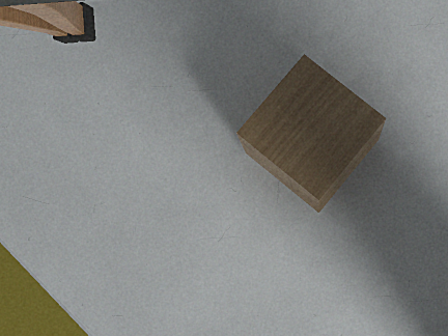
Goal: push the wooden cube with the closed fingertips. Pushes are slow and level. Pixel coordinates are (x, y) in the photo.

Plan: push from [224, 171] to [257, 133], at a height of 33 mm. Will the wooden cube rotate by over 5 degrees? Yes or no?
Yes
